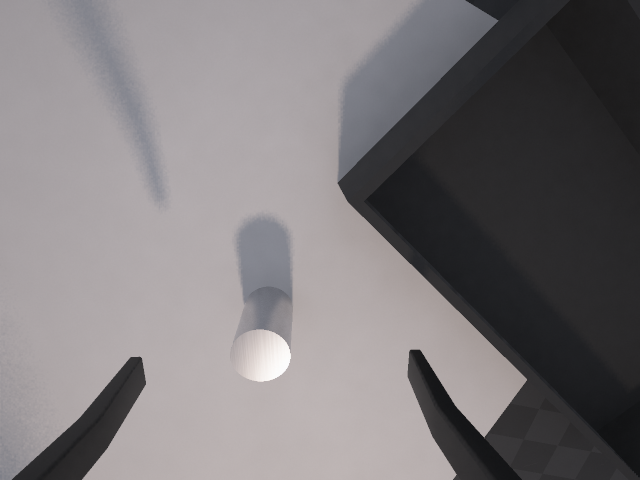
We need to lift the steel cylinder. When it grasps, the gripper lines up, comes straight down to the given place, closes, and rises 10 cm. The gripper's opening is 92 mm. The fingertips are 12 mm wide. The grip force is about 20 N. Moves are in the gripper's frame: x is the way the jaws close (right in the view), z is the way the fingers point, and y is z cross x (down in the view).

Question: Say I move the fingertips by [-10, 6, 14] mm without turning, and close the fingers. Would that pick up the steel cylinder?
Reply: No

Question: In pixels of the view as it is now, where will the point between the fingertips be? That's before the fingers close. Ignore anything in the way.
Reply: [254, 359]

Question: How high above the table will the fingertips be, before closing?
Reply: 43 mm
